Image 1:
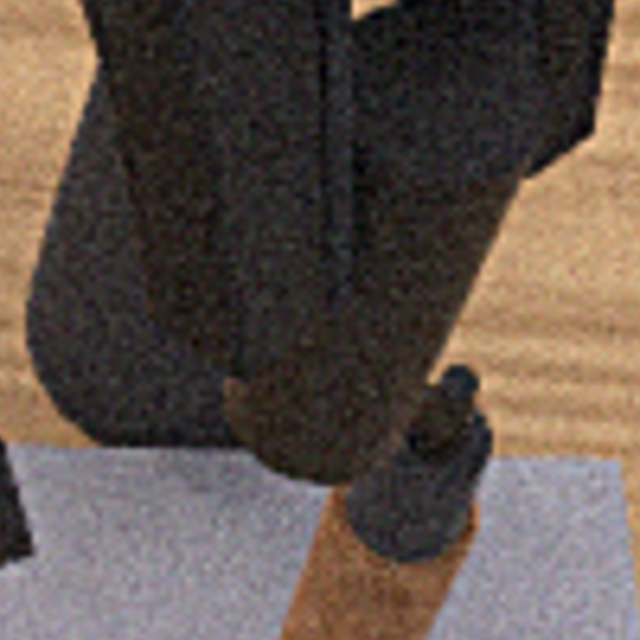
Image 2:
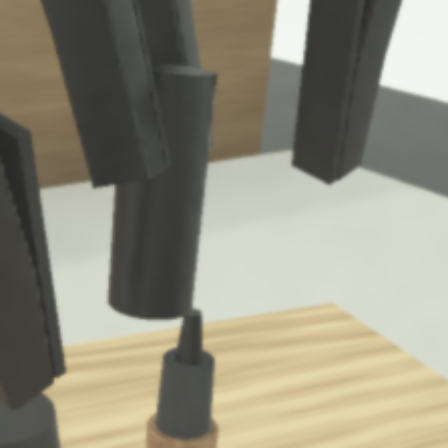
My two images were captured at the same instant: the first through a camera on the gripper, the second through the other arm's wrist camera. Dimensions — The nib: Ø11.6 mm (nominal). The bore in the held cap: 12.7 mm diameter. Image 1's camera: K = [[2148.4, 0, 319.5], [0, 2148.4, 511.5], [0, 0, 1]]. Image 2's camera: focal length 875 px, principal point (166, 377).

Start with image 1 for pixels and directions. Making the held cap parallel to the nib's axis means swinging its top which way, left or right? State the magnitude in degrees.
left, 2 degrees
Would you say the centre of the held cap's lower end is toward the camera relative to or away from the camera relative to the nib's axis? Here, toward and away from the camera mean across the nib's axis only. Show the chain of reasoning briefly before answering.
Image 1: bottom at (315, 406), nib at (459, 381)
Image 2: bottom at (149, 305), nib at (193, 311)
Let g be the gap along the axis, d the offset away from image 1's camera, and s the offset to the right in image 1
s ≈ -10.6 mm
In image 1 it looks -6.4 mm out along the axis: 0.52 g + 0.85 d + 0.05 s = -6.4
In image 2 it looks 0.4 mm out along the axis: 0.91 g + 0.41 d + 0.1 s = 0.4
Solving: g = 6.5 mm, d = -10.9 mm
So: toward
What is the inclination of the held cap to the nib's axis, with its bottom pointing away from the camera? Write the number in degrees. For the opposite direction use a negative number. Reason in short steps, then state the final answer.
If it were straight, the held cap would be seen about 29° from end-on
It's seen about 34° from end-on
Its top leans 34 - 29 = 5° away from the camera, so its bottom points toward the camera
So: -5
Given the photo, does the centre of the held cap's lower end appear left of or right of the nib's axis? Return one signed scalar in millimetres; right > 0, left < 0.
-10.6
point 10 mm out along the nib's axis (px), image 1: (484, 323)
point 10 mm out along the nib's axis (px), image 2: (197, 263)
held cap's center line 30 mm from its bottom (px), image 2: (164, 131)
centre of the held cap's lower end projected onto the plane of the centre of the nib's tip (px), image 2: (147, 338)
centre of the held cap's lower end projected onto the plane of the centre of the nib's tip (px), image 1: (303, 442)
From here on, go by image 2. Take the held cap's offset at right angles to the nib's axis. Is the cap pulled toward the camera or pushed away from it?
pulled
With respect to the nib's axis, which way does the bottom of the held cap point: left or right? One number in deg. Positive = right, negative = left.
-1
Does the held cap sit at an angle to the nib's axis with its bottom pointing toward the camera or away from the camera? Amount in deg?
toward, 5 degrees
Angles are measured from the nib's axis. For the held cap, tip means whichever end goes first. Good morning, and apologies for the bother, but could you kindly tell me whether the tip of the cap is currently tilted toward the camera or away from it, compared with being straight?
Toward
